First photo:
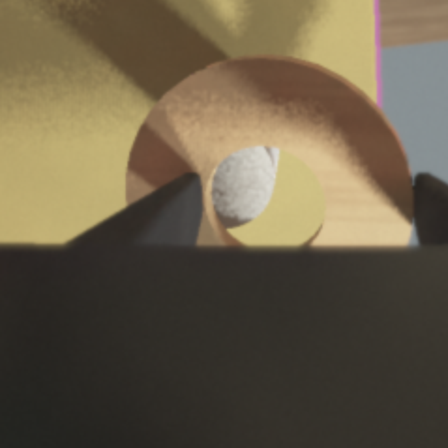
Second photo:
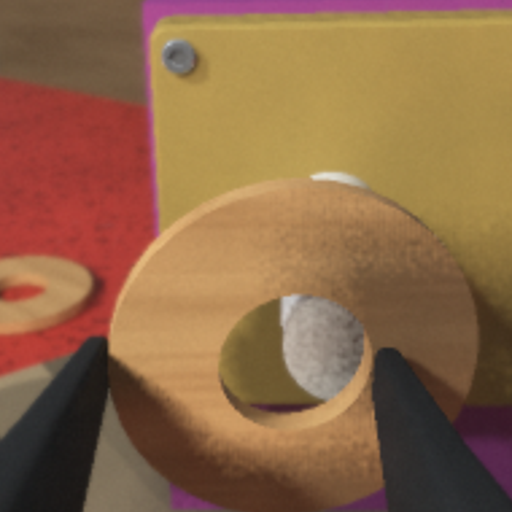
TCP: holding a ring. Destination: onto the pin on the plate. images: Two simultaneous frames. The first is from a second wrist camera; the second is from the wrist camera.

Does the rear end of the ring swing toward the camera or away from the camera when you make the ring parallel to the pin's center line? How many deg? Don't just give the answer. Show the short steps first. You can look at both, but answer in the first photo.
Leading end at (268, 196)
10 mm back along its center line: (258, 217)
If it were straight, that would be at (265, 215)
The difference has a component of 3.9 px away from the camera
At about 5.57 px/mm, that's 3.9 / 5.57 = 0.7 mm
Its rear end leans asin(0.7 / 10) = 4° that way, so its leading end points toward the camera
Answer: toward, 4 degrees
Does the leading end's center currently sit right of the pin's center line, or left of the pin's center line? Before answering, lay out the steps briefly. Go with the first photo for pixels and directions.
Leading end at (268, 196), pin at (219, 178)
Gap along the axis ≈ 4.9 mm
Pushed straight on, it lands at (270, 188)
Its miss has a component of 51.7 px right
Scale that way ≈ 5.33 px/mm
Offset = 51.7 / 5.33 = 9.7 mm
Answer: right
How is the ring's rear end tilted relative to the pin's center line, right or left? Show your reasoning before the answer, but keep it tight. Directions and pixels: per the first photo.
Leading end at (268, 196)
10 mm back along its center line: (258, 217)
If it were straight, that would be at (265, 215)
The difference has a component of 6.6 px left
At about 5.93 px/mm, that's 6.6 / 5.93 = 1.1 mm
Its rear end leans asin(1.1 / 10) = 6° that way, so its leading end points right
Answer: left
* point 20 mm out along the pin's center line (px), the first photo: (205, 214)
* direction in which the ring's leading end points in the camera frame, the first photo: [0.13, -0.34, 0.93]
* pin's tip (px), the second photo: (352, 346)
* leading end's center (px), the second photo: (290, 349)
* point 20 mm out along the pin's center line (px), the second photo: (366, 426)
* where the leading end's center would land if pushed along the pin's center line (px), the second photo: (289, 332)
